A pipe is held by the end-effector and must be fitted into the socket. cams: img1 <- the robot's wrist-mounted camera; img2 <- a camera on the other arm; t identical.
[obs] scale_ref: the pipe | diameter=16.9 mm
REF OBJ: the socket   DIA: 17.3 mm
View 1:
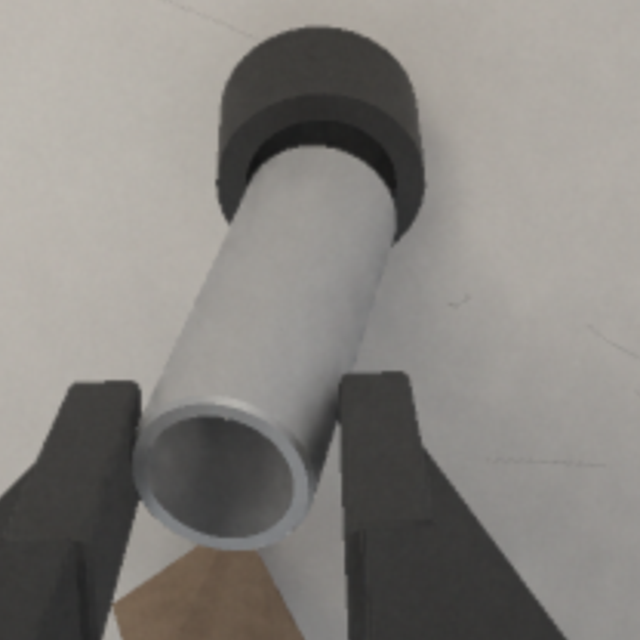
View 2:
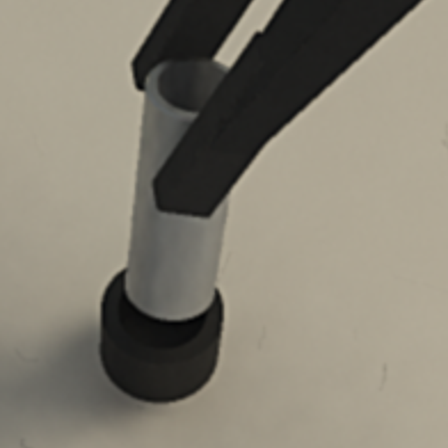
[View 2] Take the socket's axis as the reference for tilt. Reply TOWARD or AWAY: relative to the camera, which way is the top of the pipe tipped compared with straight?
AWAY
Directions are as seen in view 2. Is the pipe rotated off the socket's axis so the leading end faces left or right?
left
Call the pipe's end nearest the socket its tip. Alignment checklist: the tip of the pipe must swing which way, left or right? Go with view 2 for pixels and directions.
right
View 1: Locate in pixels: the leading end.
[320, 215]
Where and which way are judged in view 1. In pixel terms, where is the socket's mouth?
[321, 185]
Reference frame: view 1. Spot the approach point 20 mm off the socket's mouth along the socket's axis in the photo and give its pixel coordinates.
[324, 288]
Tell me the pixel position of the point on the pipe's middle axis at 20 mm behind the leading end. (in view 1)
[283, 311]
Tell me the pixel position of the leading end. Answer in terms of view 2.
[170, 286]
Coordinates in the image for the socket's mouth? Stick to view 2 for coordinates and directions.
[162, 310]
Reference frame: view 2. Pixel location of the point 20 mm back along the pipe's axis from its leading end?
[180, 208]
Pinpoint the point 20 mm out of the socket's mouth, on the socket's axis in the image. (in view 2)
[166, 252]
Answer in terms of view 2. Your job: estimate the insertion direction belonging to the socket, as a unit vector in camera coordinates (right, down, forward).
[-0.04, 0.44, 0.90]
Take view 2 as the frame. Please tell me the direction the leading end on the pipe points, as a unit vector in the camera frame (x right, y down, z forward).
[-0.09, 0.62, 0.78]
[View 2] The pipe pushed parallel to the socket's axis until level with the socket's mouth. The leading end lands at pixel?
[168, 308]
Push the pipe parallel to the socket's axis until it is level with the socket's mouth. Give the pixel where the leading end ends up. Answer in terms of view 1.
[319, 176]
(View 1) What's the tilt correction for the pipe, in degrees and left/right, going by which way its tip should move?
12° left
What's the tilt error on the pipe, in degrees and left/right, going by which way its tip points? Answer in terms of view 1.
12° right
